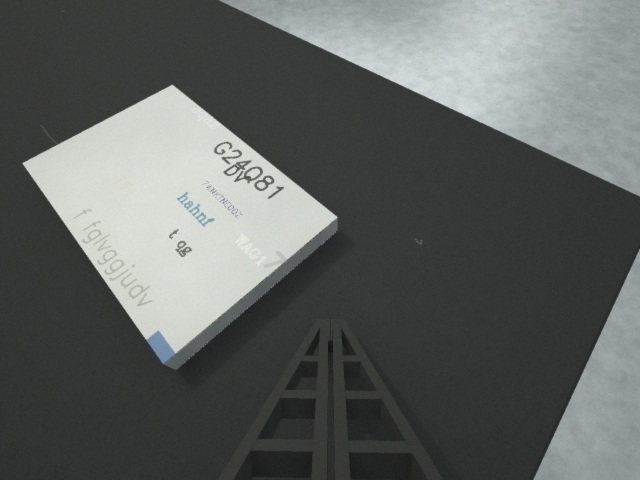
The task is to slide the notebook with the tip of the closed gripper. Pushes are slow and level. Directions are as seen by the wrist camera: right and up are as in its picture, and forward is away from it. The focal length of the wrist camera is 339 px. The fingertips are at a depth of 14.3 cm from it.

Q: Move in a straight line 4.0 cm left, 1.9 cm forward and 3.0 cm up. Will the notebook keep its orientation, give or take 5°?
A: Yes
